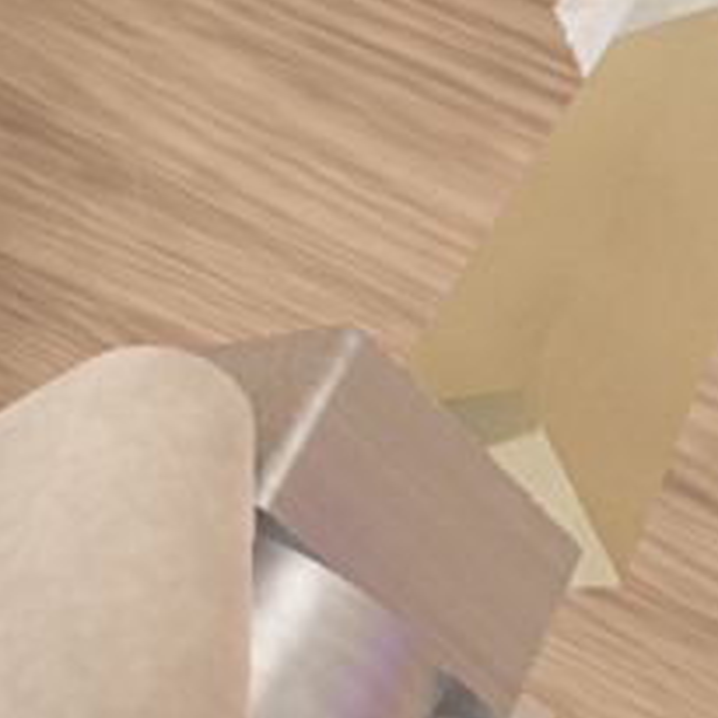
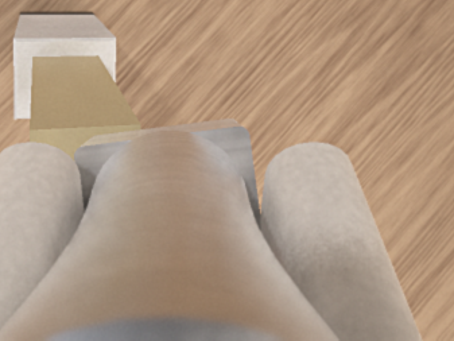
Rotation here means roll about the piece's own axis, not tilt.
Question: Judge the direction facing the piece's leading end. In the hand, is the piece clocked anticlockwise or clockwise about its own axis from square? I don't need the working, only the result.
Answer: clockwise
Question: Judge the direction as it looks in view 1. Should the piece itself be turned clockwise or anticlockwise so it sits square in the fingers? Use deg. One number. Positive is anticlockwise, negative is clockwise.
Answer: -7
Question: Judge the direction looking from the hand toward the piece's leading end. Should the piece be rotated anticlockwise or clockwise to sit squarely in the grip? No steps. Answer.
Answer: clockwise
